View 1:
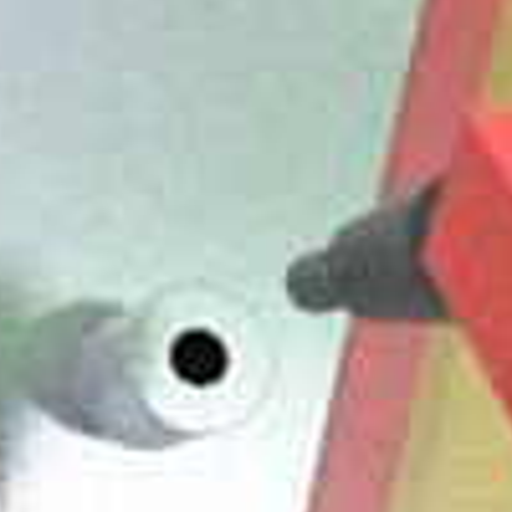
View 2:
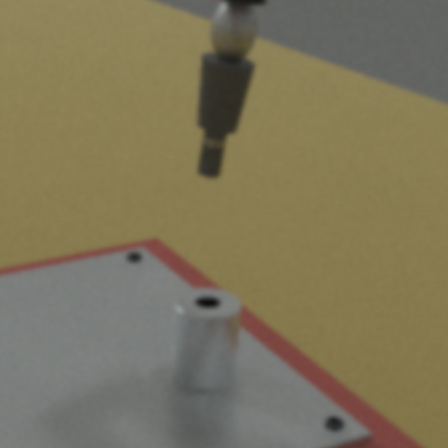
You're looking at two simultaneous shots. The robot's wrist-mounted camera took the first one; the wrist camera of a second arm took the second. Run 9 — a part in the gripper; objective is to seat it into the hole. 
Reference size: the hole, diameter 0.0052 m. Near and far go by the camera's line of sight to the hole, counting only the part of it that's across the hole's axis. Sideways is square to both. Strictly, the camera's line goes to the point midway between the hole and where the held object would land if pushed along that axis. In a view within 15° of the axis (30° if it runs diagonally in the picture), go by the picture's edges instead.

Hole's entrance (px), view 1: (199, 357)
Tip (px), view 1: (312, 283)
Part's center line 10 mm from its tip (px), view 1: (377, 268)
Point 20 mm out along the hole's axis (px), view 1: (277, 323)
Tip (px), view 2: (208, 174)
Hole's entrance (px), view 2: (207, 302)
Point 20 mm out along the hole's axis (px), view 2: (212, 213)
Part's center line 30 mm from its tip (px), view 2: (234, 28)
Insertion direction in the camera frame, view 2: [-0.07, 0.92, 0.39]
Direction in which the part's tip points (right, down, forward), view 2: [-0.18, 0.92, 0.35]
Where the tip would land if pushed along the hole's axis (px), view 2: (201, 299)
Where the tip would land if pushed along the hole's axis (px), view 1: (197, 338)

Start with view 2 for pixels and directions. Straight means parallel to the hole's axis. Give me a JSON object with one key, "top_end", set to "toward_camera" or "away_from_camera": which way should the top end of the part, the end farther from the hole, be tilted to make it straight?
{"top_end": "toward_camera"}

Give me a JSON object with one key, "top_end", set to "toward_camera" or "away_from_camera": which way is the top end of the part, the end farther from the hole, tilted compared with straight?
{"top_end": "away_from_camera"}

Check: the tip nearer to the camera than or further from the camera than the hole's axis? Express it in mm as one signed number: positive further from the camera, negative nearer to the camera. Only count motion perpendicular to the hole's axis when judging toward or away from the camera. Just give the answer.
1.2

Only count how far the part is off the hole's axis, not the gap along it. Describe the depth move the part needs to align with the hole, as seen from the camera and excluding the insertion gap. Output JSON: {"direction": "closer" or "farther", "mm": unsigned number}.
{"direction": "closer", "mm": 1.2}

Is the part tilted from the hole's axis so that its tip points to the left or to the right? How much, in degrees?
Left, 7°

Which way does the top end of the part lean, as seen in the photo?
Right

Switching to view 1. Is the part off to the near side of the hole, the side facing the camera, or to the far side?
far
